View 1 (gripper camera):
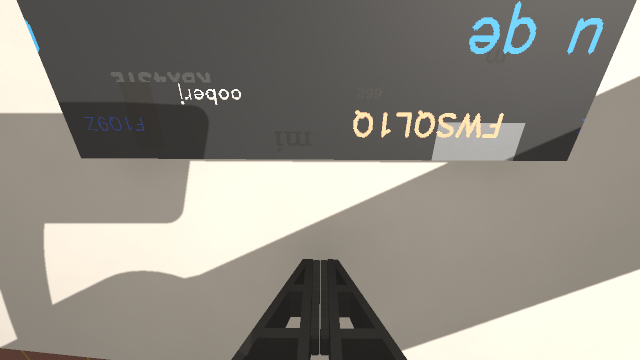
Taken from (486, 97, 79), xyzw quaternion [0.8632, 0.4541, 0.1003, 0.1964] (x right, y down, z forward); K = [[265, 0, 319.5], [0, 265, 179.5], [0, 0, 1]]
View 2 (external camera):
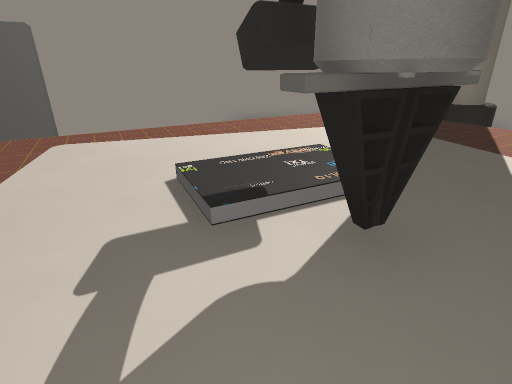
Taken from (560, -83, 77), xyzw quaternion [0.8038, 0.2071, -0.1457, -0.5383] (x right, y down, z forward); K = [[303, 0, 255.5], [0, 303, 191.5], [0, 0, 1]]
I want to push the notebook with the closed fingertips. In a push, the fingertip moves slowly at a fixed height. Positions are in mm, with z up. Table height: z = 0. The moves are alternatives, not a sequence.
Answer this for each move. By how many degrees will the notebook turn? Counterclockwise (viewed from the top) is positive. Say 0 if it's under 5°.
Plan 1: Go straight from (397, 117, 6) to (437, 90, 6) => 13
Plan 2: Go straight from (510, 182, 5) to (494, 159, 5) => 0
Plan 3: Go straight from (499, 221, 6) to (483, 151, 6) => 0
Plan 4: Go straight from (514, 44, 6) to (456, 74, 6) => -24
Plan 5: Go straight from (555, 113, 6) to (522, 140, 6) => 14
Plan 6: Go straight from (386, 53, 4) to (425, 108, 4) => -18
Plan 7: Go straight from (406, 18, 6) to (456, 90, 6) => 0
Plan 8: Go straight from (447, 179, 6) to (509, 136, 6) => -33
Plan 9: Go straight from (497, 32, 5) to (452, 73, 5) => -24
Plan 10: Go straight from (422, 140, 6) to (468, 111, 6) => 0
